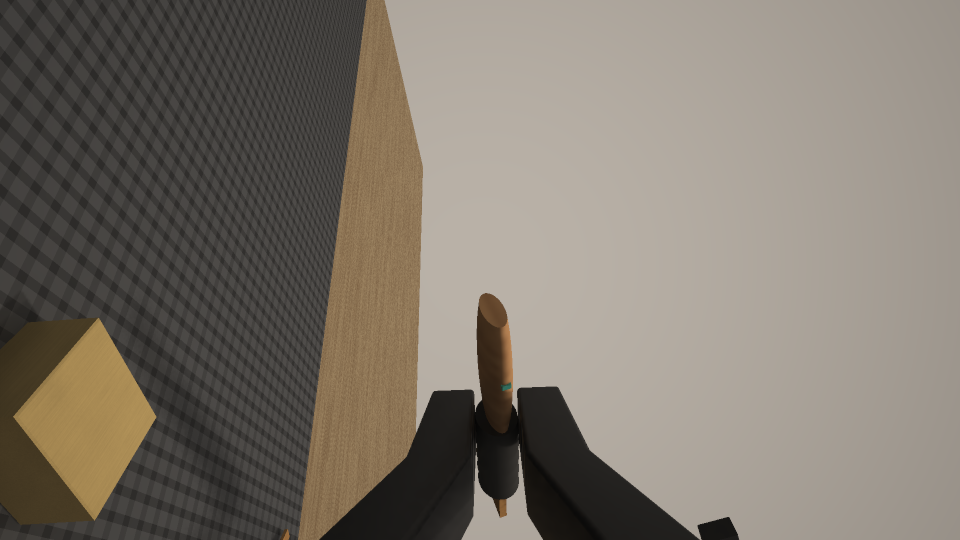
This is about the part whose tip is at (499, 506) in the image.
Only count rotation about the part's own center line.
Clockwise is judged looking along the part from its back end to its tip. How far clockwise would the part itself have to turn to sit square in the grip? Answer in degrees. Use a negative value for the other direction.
18.2
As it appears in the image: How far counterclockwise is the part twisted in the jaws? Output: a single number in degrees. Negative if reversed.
18.2
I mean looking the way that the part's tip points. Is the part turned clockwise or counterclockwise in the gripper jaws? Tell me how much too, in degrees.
Counterclockwise, 18.2°
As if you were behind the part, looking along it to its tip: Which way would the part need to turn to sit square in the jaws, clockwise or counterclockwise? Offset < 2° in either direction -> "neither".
Clockwise
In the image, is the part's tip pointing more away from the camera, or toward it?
Away
